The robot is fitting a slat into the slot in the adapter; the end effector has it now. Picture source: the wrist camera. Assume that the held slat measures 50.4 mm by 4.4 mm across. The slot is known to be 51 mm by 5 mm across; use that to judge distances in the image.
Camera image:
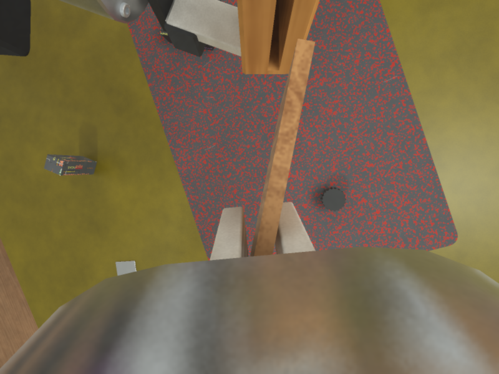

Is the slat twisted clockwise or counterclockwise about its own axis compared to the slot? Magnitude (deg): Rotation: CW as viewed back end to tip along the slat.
counterclockwise, 1°

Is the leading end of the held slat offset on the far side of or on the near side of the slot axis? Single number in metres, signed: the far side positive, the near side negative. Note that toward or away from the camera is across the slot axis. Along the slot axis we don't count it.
0.002

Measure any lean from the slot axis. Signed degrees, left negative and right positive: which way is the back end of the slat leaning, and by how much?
-12°

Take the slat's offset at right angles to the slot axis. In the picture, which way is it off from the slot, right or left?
right

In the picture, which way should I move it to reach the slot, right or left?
left

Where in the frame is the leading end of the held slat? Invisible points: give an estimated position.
(293, 81)

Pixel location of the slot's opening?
(279, 34)

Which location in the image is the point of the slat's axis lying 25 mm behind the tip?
(278, 152)

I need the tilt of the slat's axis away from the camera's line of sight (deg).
66°

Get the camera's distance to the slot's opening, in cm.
10.6 cm

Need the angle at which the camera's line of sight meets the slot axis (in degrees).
58°

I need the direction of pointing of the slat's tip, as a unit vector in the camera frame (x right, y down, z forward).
[0.20, -0.98, 0.02]

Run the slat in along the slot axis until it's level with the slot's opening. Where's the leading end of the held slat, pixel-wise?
(292, 37)

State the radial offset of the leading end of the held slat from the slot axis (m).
0.005 m
